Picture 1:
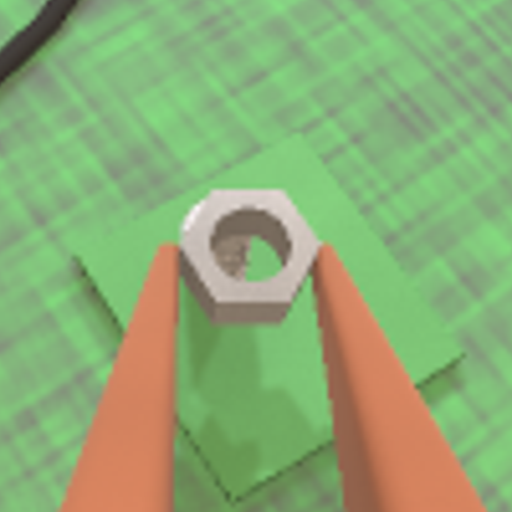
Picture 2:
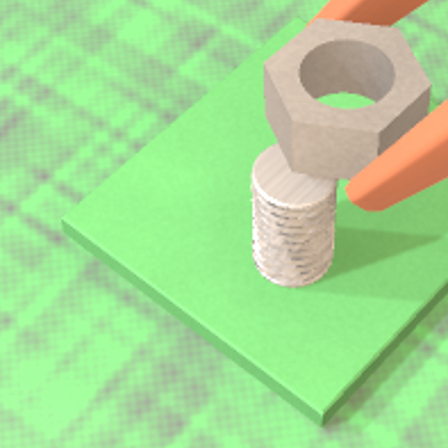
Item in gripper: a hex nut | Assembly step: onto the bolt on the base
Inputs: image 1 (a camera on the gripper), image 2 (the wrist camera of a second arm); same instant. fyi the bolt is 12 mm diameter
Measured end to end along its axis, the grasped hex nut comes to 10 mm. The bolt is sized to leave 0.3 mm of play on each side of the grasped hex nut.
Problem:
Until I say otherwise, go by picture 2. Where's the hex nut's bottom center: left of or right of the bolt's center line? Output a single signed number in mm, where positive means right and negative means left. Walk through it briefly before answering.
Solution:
Bottom at (344,126), bolt at (294,171)
Gap along the axis ≈ 1.8 mm
Pushed straight on, it lands at (344,134)
Its miss has a component of 47.3 px right
Scale that way ≈ 7.36 px/mm
Offset = 47.3 / 7.36 = 6.4 mm
So: 6.4

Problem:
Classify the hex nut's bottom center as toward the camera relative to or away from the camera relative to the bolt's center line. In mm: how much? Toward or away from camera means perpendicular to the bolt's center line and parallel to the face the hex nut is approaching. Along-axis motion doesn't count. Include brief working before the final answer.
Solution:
Picture 2: bottom at (344,126), bolt at (294,171)
Picture 1: bottom at (243,270), bolt at (217,227)
Let g be the gap along the axis, d the offset away from picture 2's camera, and s the offset to the right in picture 2
s ≈ 6.4 mm
In picture 2 it looks 6.3 mm out along the axis: 0.62 g + 0.79 d - 0.02 s = 6.3
In picture 1 it looks 4.8 mm across the axis (right is positive): 0.96 d - 0.28 s = 4.8
Solving: g = 1.6 mm, d = 6.9 mm
So: 6.9 mm away

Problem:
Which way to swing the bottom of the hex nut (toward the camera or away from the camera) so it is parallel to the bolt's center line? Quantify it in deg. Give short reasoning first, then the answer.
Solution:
If it were straight, the hex nut would be seen about 40° from end-on
It's seen about 43° from end-on
Its back end leans 43 - 40 = 3° away from the camera, so its bottom points toward the camera
So: 3° away
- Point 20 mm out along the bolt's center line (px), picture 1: (222,171)
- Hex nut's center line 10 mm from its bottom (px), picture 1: (250,244)
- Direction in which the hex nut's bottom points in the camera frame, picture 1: [-0.07, 0.41, 0.91]
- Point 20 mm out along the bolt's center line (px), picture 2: (297,71)
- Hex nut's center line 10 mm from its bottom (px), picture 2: (347,74)
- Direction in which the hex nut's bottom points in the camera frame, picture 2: [0.00, 0.63, 0.77]
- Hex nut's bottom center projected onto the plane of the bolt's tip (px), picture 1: (243,274)
